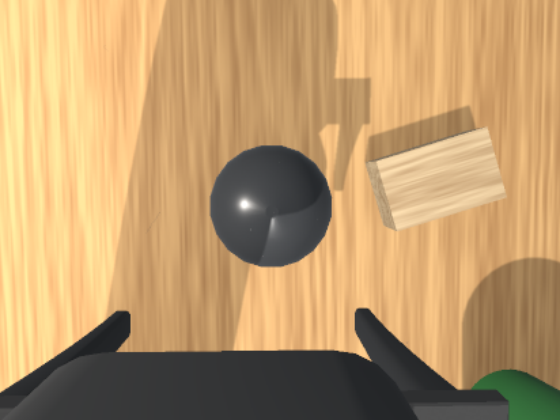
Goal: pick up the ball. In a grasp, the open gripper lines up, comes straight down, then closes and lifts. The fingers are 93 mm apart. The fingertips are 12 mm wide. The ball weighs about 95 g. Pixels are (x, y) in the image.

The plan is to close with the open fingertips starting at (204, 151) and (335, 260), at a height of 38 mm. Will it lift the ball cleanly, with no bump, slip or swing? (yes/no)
yes
